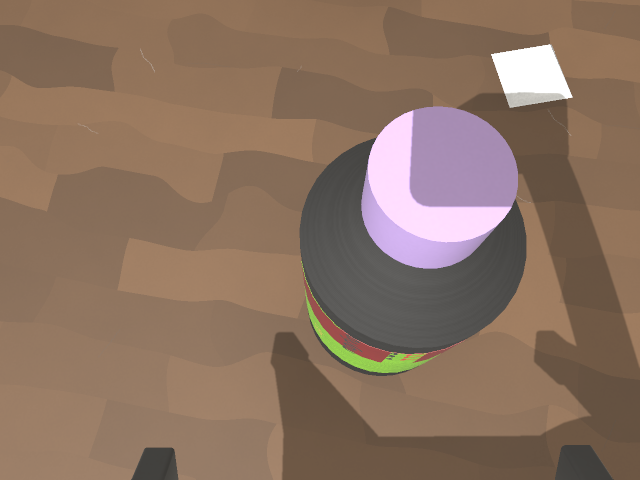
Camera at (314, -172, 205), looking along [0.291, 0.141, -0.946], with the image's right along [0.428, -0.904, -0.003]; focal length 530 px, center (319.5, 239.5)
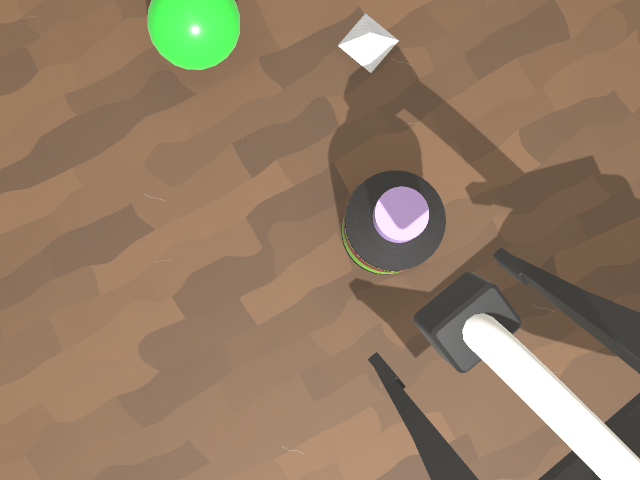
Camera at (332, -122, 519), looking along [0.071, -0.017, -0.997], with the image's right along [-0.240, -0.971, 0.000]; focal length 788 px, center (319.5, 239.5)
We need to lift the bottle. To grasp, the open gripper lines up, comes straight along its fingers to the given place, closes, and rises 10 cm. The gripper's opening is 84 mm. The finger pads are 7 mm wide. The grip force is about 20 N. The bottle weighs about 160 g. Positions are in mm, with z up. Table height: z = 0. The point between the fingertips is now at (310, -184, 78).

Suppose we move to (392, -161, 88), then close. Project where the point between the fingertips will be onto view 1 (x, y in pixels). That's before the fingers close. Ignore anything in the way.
(415, 108)

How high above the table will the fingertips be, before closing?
88 mm

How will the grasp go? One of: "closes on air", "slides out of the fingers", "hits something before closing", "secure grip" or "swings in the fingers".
secure grip

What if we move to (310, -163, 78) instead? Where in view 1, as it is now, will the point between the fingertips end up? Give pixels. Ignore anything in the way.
(278, 418)
